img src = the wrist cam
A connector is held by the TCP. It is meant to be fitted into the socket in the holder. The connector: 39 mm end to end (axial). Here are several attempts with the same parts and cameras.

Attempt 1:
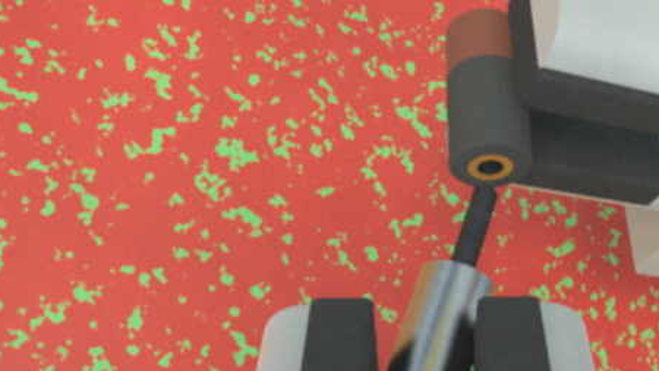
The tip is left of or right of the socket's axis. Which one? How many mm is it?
0.7 mm left
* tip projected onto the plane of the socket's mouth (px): [485, 163]
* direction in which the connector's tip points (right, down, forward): [0.29, -0.87, 0.41]

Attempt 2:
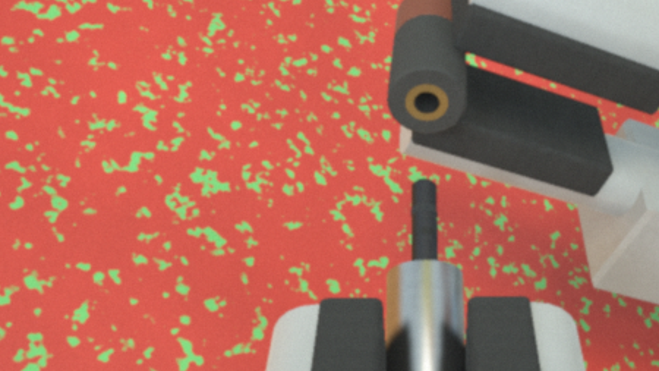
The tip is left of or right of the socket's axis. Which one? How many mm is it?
0.2 mm right
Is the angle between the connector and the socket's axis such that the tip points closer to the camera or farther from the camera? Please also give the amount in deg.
18° closer
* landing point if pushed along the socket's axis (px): [427, 120]
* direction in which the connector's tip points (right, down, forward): [-0.02, -0.91, 0.42]

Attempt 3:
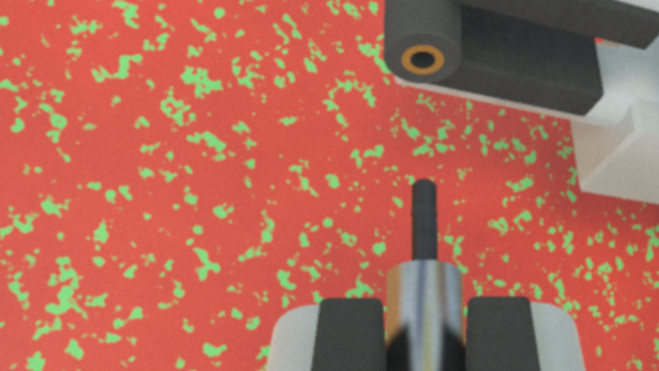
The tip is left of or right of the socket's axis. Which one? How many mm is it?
0.0 mm
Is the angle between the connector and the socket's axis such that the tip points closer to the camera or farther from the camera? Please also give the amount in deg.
0°
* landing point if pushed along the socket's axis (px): [422, 59]
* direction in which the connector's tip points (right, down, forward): [-0.02, -0.91, 0.42]

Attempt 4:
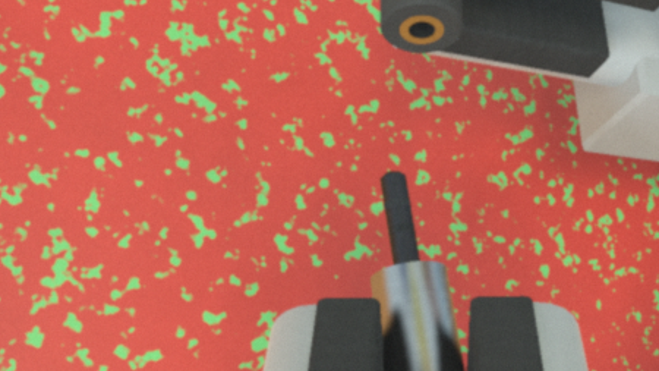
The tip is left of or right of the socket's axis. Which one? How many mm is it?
4.5 mm left
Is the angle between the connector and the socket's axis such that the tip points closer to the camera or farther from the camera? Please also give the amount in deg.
1° closer
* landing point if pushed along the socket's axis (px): [390, 33]
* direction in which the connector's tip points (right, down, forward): [-0.17, -0.94, 0.29]

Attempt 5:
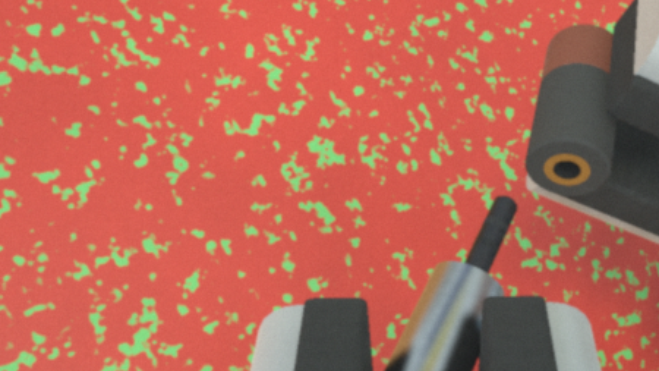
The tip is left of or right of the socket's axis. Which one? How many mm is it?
7.3 mm left
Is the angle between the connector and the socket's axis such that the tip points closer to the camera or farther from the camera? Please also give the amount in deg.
4° closer
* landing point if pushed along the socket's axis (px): [513, 172]
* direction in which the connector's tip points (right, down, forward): [0.39, -0.80, 0.45]

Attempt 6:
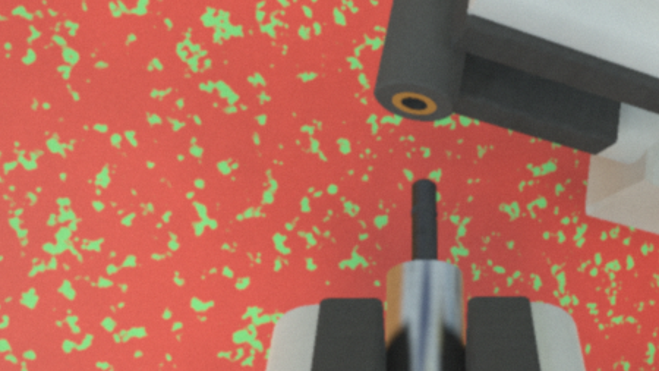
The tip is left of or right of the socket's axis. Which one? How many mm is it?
3.4 mm right
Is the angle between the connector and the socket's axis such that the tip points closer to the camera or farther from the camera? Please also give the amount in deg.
12° farther
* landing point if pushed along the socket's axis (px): [438, 107]
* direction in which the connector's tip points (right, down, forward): [-0.02, -0.91, 0.42]

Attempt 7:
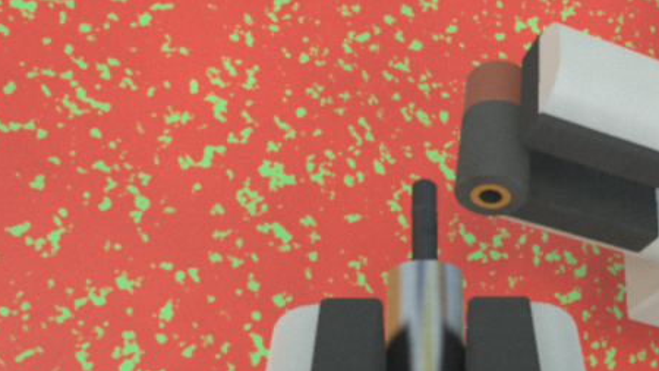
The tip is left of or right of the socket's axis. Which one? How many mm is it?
9.9 mm left
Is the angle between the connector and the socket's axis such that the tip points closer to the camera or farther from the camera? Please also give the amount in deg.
5° closer
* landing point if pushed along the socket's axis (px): [430, 134]
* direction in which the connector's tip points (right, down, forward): [-0.02, -0.91, 0.42]
